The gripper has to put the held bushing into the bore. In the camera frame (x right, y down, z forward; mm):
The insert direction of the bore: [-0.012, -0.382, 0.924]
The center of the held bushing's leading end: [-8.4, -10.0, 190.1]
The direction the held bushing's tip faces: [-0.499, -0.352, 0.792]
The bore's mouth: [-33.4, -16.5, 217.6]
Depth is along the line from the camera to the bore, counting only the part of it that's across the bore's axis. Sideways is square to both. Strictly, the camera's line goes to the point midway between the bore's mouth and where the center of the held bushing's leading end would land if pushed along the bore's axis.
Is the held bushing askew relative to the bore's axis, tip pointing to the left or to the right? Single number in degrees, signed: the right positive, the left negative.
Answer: -28.5

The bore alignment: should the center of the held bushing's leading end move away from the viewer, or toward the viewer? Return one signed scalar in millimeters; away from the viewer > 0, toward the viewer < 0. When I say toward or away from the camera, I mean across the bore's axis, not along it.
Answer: 11

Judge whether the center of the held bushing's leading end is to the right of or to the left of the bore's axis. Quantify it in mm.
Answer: 23 mm right
